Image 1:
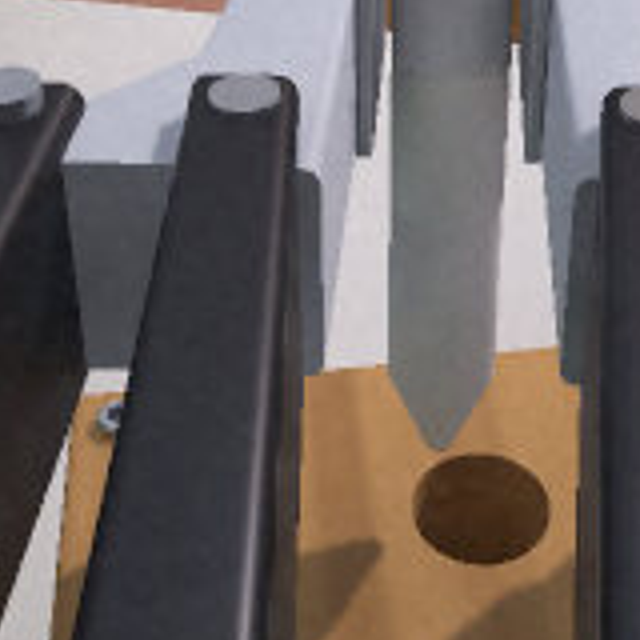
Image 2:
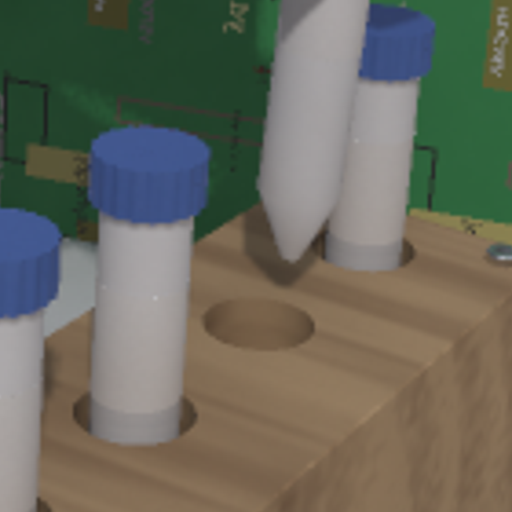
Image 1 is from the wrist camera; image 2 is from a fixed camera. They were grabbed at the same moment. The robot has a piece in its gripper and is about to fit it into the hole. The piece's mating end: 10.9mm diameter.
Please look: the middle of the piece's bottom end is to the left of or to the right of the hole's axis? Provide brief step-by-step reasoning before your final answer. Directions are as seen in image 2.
Bottom at (290, 255), hole at (258, 323)
Gap along the axis ≈ 8.6 mm
Pushed straight in, it lands at (285, 314)
Its miss has a component of 25.8 px right
Scale that way ≈ 7.55 px/mm
Offset = 25.8 / 7.55 = 3.4 mm
Answer: Right
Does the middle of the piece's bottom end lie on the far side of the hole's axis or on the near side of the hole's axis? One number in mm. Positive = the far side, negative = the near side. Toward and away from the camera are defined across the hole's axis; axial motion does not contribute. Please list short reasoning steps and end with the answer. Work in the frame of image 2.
Image 2: bottom at (290, 255), hole at (258, 323)
Image 1: bottom at (438, 442), hole at (480, 506)
Let g be the gap along the axis, d the offset away from image 2's camera, and s the offset to the right in image 2
s ≈ 3.4 mm
In image 2 it looks 9.2 mm out along the axis: 0.89 g + 0.46 d = 9.2
In image 1 it looks 6.0 mm out along the axis: 0.67 g - 0.5 d + 0.55 s = 6.0
Solving: g = 8.6 mm, d = 3.3 mm
Answer: +3.3
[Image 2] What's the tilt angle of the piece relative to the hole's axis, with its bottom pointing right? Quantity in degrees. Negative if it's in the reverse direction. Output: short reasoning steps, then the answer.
Bottom at (290, 255)
30 mm back along its center line: (318, 47)
If it were straight, that would be at (308, 43)
The difference has a component of 10.3 px right
At about 7.89 px/mm, that's 10.3 / 7.89 = 1.3 mm
Its top leans asin(1.3 / 30) = 2° that way, so its bottom points left
Answer: -2
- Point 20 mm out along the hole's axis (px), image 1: (487, 363)
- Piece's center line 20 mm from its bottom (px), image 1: (443, 283)
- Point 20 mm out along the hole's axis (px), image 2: (270, 185)
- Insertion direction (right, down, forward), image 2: [-0.09, 0.93, 0.36]
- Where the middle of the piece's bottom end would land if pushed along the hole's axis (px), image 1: (436, 501)
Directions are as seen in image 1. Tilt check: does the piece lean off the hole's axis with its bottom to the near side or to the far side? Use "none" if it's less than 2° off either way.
Near side
